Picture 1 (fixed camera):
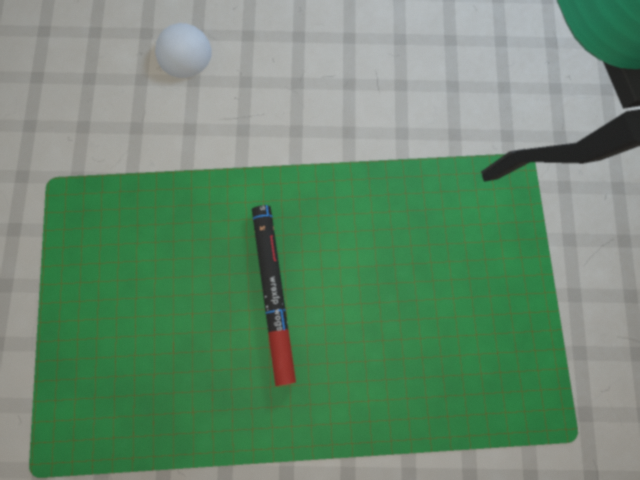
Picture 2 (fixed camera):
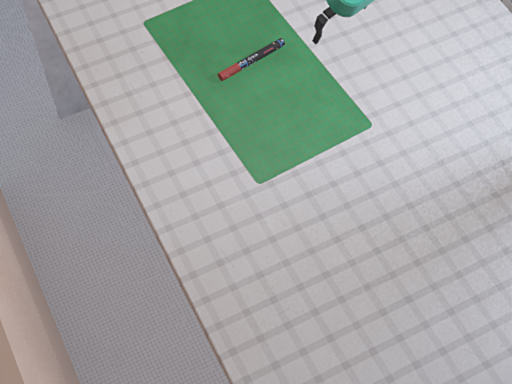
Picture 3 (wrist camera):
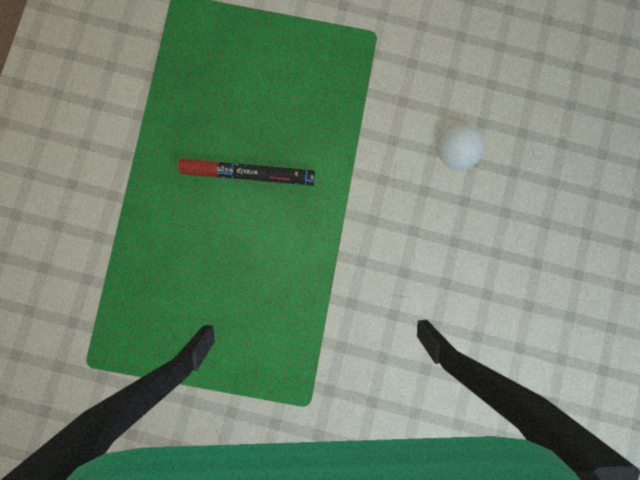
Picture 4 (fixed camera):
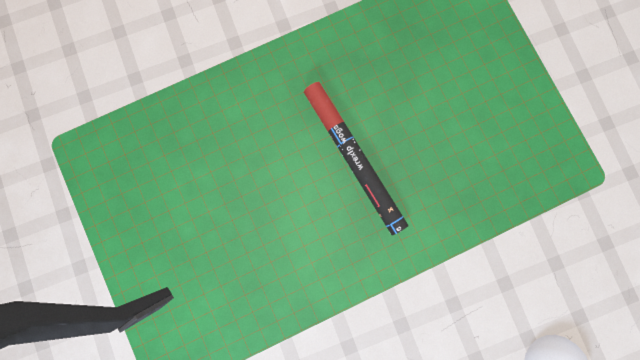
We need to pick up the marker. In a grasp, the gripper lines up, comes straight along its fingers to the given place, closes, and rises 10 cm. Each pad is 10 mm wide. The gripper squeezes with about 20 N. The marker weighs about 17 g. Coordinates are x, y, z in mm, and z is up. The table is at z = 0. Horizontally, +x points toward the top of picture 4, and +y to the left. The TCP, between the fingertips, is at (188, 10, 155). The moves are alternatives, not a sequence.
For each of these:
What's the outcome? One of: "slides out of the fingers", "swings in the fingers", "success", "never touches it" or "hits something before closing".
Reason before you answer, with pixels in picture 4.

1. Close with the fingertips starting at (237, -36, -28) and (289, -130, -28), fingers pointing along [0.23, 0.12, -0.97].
Open fingertips: (332, 256) and (435, 199)
Their height above the table: -28 mm
Way in: a finger hits the table at (338, 274).
Answer: hits something before closing

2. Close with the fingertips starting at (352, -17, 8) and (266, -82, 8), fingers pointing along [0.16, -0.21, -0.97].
Open fingertips: (311, 121) and (390, 223)
Their height above the table: 8 mm
Way in: a finger hits the marker at (397, 229).
Answer: hits something before closing

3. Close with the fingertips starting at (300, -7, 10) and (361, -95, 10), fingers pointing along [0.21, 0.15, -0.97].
Open fingertips: (298, 181) and (404, 110)
Their height above the table: 10 mm
Way in: clear.
The fingers overlap it by 8 mm from their tips.
Width at the pads: 15 mm
Once gripped, the pads press on it about 10° from head-on.
Weight: about 17 g
Center of mass: (354, 157)
The pads can hold that.
Answer: success

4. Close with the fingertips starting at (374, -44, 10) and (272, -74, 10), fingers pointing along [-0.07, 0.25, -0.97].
Open fingertips: (343, 94) and (381, 217)
Their height above the table: 10 mm
Way in: a finger hits the marker at (390, 215).
Answer: hits something before closing

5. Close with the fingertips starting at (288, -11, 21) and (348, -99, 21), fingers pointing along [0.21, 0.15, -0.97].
Open fingertips: (302, 196) and (412, 121)
Their height above the table: 21 mm
Way in: clear.
Between the pads: nothing. They close 4 mm short of it.
Answer: never touches it

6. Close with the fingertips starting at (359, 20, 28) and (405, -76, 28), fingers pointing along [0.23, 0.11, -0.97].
Open fingertips: (263, 105) and (384, 49)
Their height above the table: 28 mm
Way in: clear.
Between the pads: nothing. They close 11 mm short of it.
Answer: never touches it
